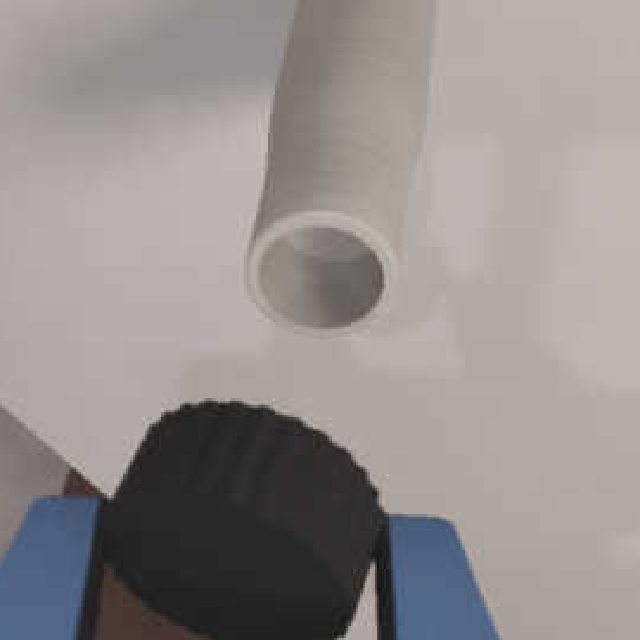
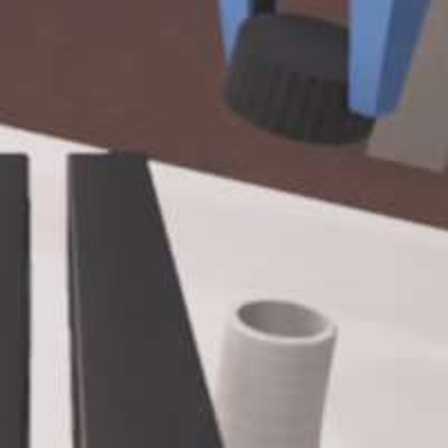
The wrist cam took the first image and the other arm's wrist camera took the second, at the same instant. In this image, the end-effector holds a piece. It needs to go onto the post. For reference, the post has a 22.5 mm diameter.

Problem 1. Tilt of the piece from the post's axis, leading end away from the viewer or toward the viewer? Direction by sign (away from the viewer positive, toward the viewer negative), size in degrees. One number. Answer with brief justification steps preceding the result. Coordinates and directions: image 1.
Leading end at x=259, y=492
10 mm back along its center line: x=230, y=561
If it were straight, that would be at x=246, y=564
The difference has a component of 1.4 px away from the viewer
At about 5.07 px/mm, that's 1.4 / 5.07 = 0.3 mm
Its rear end leans asin(0.3 / 10) = 2° that way, so its leading end points toward the viewer
=> -2

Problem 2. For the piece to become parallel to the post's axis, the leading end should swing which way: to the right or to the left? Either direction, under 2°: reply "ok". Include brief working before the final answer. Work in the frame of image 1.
Leading end at x=259, y=492
10 mm back along its center line: x=230, y=561
If it were straight, that would be at x=246, y=564
The difference has a component of 16.1 px to the left
At about 9.19 px/mm, that's 16.1 / 9.19 = 1.8 mm
Its rear end leans asin(1.8 / 10) = 10° that way, so its leading end points to the right
=> Left

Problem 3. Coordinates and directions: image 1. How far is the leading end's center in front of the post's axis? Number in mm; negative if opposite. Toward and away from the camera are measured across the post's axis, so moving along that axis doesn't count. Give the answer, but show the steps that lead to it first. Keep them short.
Image 1: leading end at x=259, y=492, post at x=320, y=280
Image 2: leading end at x=297, y=108, post at x=282, y=319
Let g be the gap along the axis, d the offset away from image 1's camera, and s the offset to the right in image 1
s ≈ -2.8 mm
In image 1 it looks 23.9 mm out along the axis: 0.63 g + 0.77 d + 0.01 s = 23.9
In image 2 it looks 39.1 mm out along the axis: 0.92 g + 0.22 d + 0.32 s = 39.1
Solving: g = 44.8 mm, d = -5.6 mm
=> 5.6
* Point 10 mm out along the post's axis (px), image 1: x=312, y=327
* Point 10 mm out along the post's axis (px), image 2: x=289, y=272
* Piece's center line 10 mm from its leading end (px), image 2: x=312, y=59
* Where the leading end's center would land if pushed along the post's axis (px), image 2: x=264, y=327
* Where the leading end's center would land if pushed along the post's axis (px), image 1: x=306, y=243

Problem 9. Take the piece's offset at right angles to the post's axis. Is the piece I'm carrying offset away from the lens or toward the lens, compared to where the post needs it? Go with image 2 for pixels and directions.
It's offset toward the lens.
